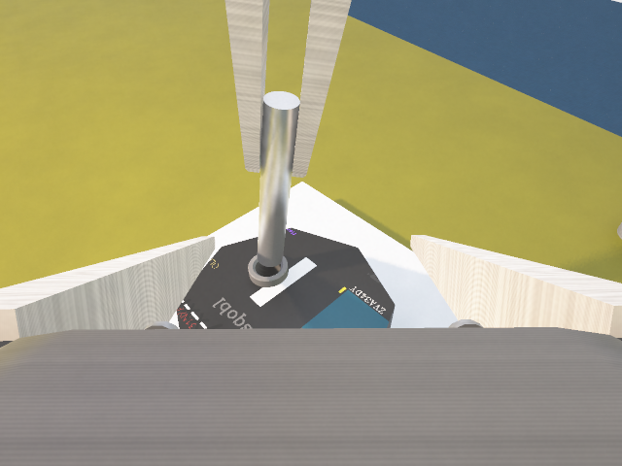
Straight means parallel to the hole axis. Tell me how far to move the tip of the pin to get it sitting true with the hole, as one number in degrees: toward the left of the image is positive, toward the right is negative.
-8°
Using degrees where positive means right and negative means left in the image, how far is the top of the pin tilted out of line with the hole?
8°
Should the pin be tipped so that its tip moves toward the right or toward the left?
Its tip should move toward the right.
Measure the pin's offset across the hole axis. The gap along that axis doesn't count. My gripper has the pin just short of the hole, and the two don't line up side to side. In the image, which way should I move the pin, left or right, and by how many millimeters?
Left, 1 mm
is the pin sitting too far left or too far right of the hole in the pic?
too far right
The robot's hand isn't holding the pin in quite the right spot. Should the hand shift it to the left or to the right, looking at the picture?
It should shift it to the left.
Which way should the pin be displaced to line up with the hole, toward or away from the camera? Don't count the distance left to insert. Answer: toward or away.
away
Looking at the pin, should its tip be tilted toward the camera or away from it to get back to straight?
toward
